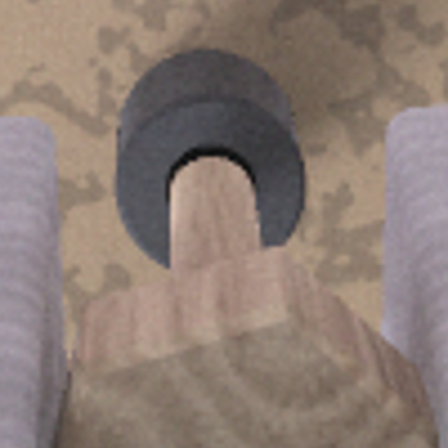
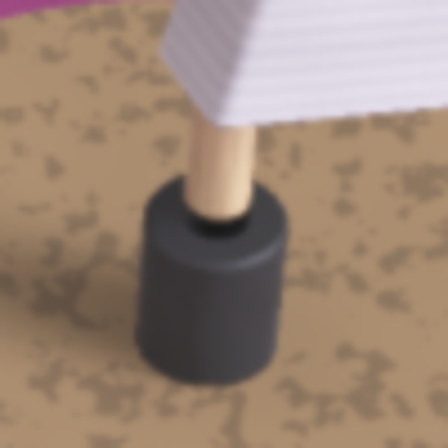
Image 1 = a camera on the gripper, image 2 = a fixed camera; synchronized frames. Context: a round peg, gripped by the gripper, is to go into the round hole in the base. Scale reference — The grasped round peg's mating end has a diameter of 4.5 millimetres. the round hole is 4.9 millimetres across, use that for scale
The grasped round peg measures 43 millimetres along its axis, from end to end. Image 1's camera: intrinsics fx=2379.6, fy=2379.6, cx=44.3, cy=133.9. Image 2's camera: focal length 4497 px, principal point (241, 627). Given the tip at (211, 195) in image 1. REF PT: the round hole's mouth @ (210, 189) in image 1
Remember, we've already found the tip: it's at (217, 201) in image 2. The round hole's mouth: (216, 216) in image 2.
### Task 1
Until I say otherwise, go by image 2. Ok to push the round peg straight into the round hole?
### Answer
Yes. It's lined up and straight, so push it straight in.
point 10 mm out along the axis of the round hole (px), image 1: (215, 241)
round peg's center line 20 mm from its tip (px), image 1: (221, 312)
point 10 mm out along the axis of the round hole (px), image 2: (224, 107)
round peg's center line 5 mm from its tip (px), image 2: (221, 147)
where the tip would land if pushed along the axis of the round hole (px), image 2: (216, 216)
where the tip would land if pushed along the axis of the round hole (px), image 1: (210, 188)
